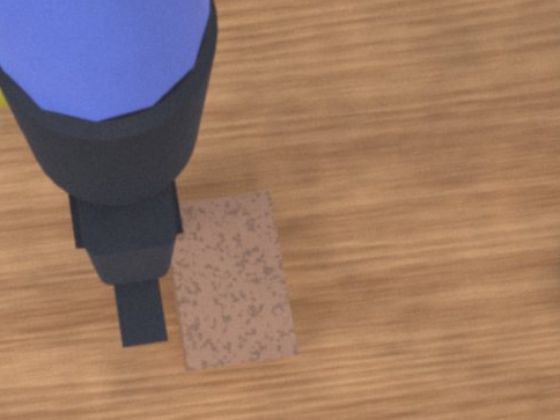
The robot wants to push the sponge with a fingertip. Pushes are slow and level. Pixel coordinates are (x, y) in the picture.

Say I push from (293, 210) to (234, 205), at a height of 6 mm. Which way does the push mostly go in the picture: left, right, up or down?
left

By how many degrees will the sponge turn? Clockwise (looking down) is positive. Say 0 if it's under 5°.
-22
